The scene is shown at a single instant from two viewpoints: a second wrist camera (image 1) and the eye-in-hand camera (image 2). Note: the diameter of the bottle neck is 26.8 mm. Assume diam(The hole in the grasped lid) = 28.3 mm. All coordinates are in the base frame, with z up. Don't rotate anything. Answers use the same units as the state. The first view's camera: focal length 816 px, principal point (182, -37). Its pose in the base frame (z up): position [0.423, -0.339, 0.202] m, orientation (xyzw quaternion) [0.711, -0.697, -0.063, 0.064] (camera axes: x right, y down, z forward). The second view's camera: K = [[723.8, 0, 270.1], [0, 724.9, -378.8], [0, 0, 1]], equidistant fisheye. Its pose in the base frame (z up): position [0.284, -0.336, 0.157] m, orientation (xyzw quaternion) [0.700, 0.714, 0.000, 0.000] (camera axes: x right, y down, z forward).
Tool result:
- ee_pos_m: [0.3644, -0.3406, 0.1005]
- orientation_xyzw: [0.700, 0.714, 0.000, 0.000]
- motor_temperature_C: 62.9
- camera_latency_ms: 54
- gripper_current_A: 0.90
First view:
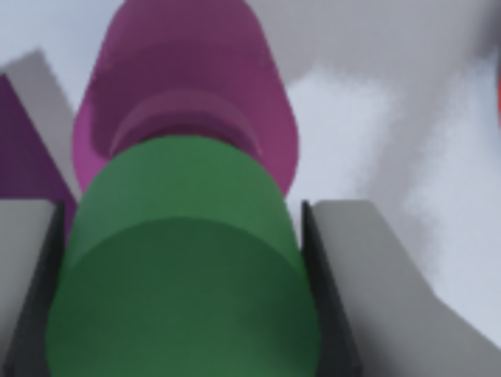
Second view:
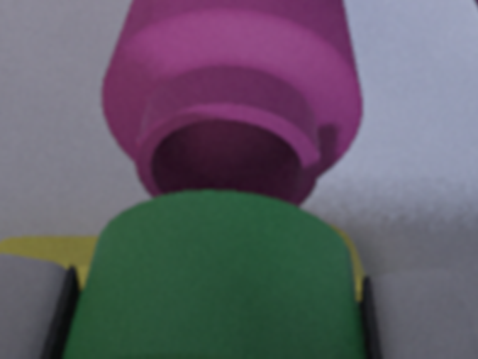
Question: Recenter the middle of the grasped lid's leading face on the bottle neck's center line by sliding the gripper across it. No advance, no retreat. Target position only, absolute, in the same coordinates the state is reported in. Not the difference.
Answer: [0.3636, -0.3411, 0.1005]
